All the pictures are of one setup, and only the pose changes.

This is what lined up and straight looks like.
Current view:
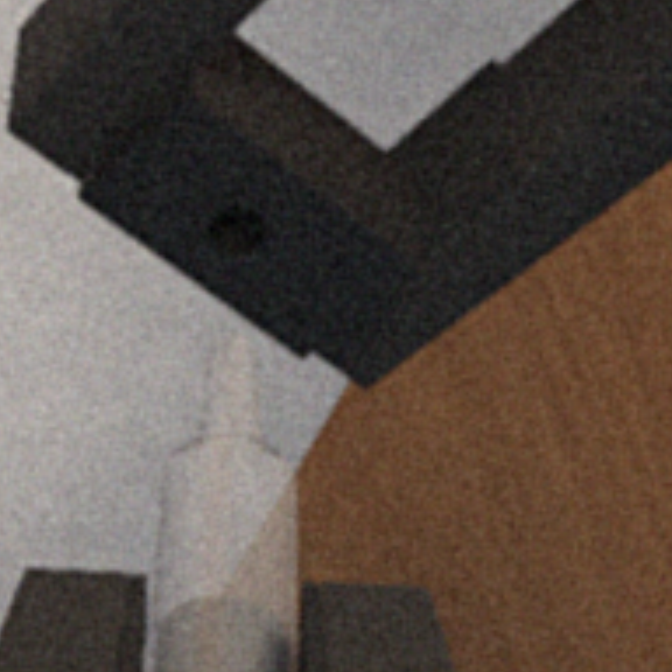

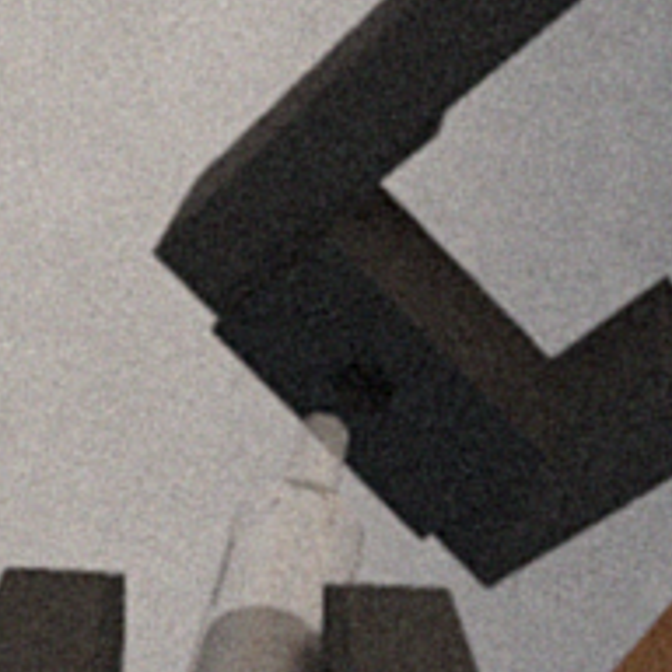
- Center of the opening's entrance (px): (363, 388)

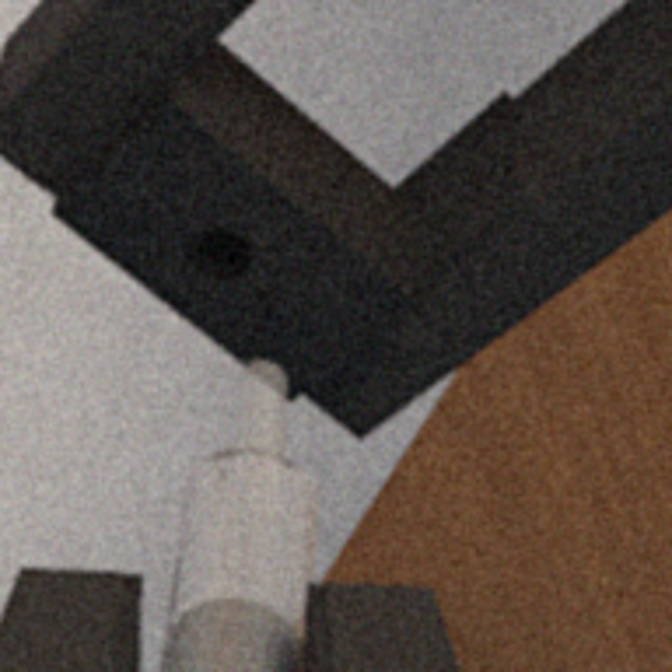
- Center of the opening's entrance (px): (220, 255)

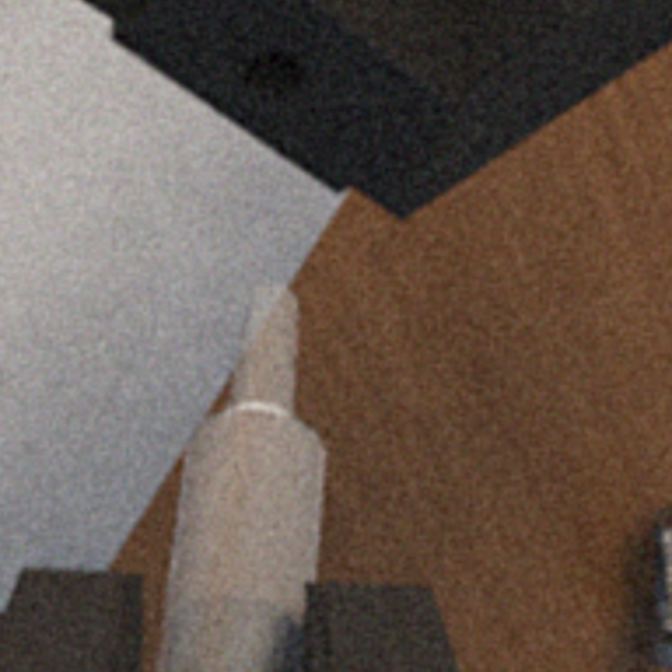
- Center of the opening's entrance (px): (273, 72)

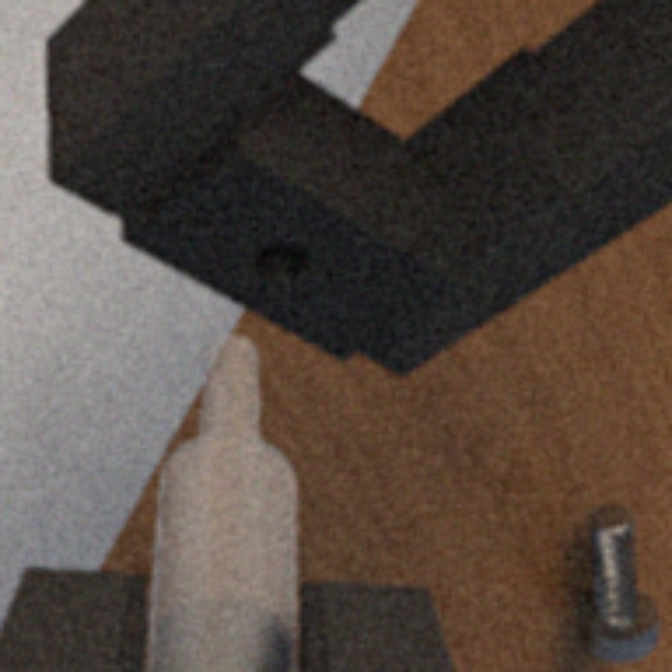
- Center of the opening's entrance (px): (281, 262)

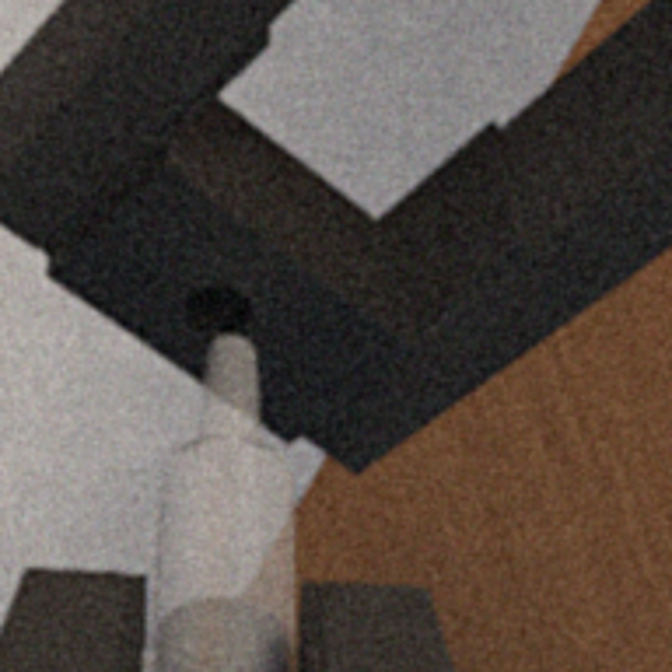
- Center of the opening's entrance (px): (217, 310)

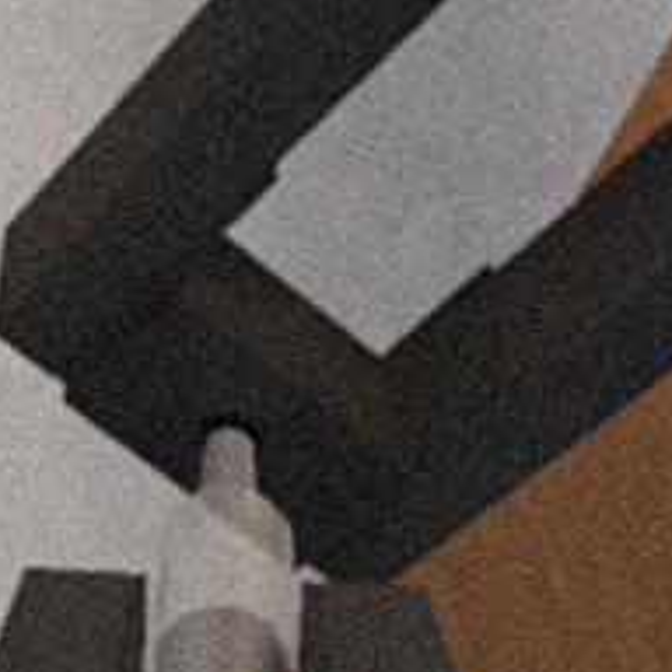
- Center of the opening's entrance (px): (227, 437)

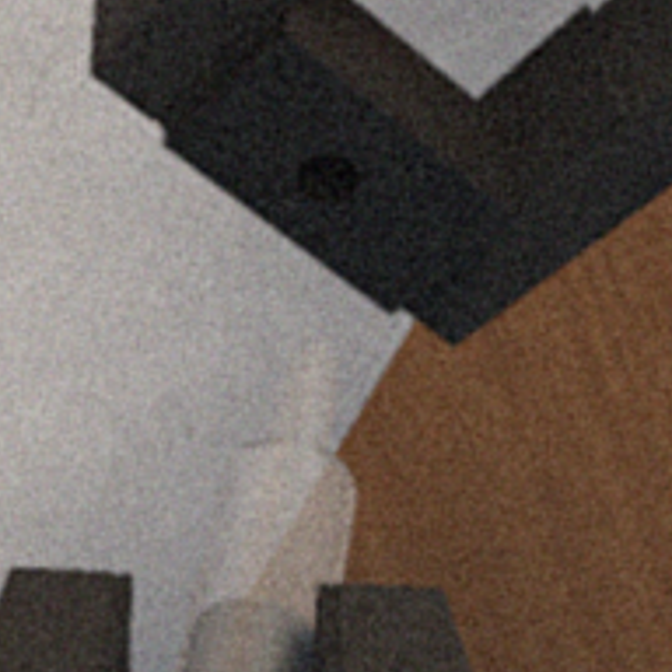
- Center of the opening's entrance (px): (327, 179)
